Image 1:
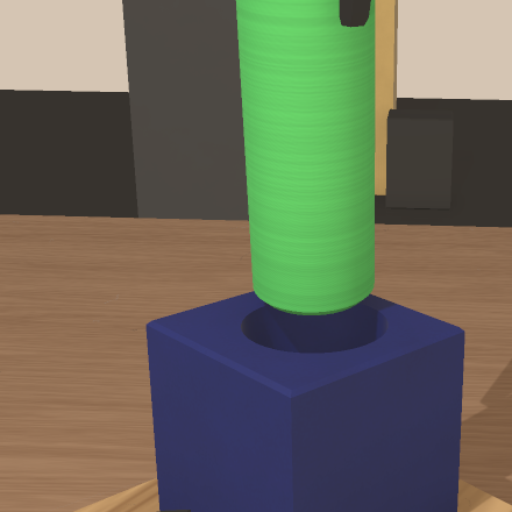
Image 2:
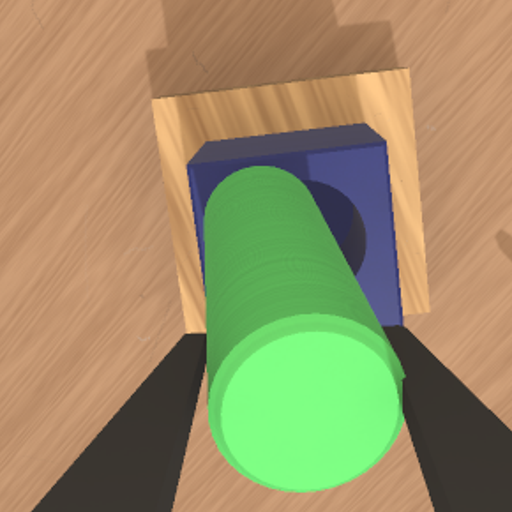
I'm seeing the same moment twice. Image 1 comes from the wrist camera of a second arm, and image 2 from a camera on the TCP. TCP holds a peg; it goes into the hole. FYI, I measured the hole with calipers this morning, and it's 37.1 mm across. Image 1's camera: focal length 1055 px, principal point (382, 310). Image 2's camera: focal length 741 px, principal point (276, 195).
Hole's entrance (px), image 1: (314, 323)
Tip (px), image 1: (314, 289)
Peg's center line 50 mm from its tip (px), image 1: (308, 105)
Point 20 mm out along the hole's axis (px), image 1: (313, 248)
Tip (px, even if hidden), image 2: (260, 218)
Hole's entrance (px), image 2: (302, 242)
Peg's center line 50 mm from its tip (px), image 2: (278, 288)
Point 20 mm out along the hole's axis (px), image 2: (304, 261)
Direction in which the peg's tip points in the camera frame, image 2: [-0.10, -0.27, 0.96]
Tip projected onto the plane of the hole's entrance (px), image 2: (260, 215)
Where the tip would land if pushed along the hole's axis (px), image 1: (314, 303)

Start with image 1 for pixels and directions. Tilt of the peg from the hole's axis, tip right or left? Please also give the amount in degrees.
Right, 1°

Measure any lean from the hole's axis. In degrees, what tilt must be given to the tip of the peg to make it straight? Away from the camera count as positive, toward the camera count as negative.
-8°

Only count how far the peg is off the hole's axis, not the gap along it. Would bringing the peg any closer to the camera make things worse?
No

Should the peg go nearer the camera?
Yes
